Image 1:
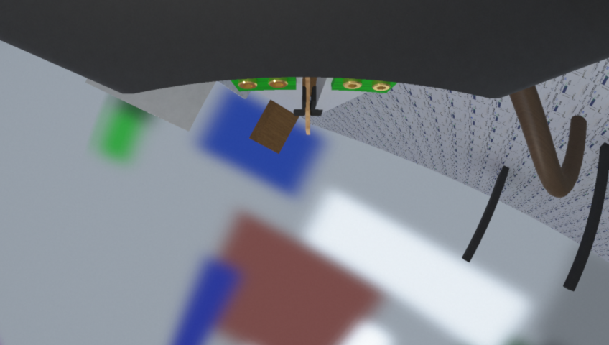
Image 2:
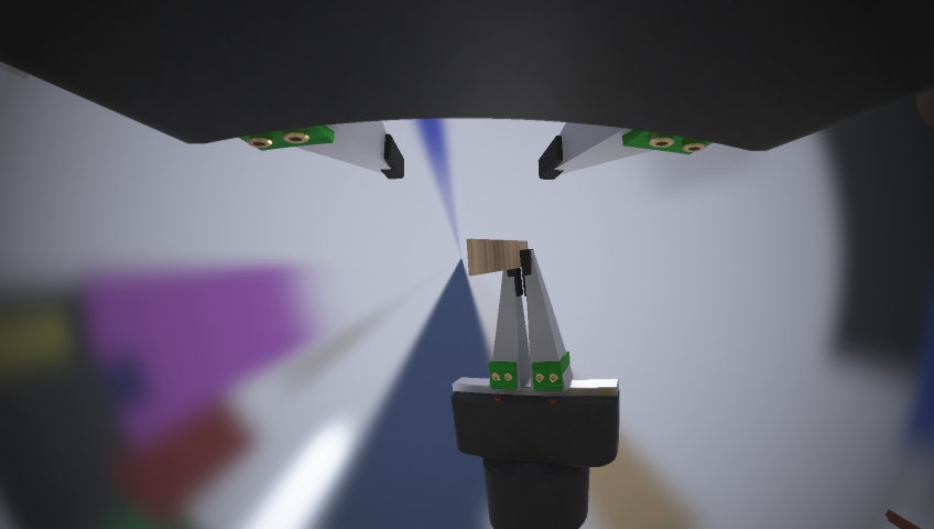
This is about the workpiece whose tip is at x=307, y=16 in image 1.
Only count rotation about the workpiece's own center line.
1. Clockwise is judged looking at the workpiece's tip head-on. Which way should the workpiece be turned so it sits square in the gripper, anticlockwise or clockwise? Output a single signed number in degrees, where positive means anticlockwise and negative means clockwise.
3

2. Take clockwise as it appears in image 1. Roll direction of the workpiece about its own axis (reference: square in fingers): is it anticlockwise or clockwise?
anticlockwise

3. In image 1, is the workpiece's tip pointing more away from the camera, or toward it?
away

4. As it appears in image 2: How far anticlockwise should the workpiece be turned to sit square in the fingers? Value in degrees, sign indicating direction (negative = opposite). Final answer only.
3
